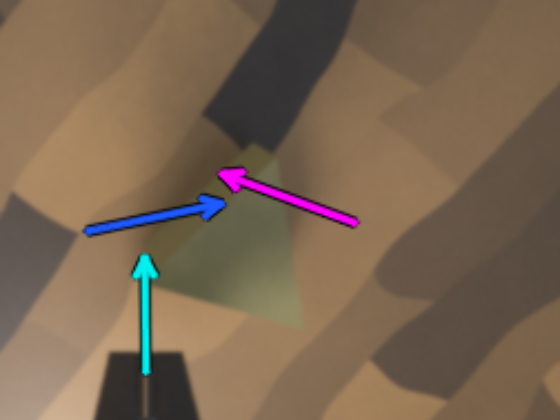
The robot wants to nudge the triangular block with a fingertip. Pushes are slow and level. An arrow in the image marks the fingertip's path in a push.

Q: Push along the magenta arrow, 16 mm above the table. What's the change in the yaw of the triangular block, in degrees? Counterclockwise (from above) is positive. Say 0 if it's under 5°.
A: 44
